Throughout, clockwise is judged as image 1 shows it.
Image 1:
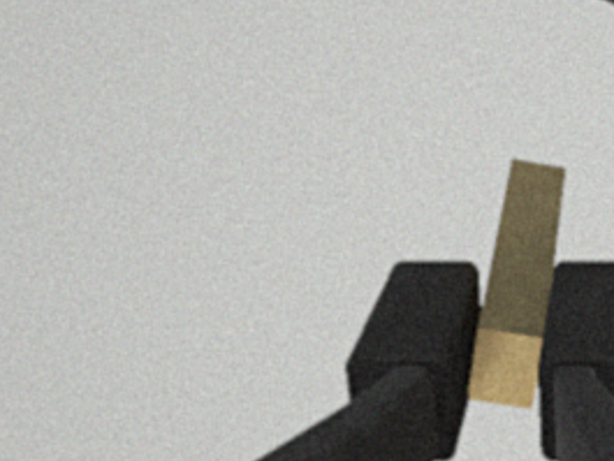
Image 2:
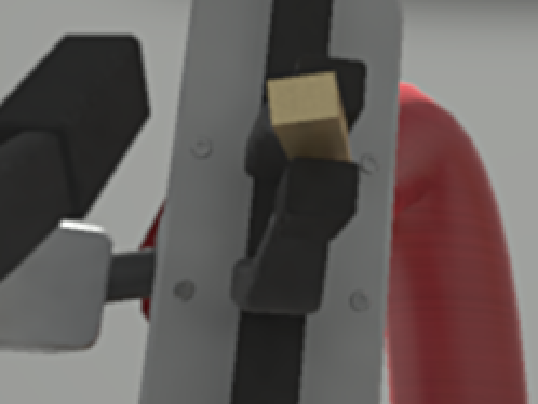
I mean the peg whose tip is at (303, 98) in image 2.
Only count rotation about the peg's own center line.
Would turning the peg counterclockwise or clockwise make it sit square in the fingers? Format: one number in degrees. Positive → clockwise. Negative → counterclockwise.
-11
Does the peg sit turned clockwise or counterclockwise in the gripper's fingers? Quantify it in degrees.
Clockwise, 11°
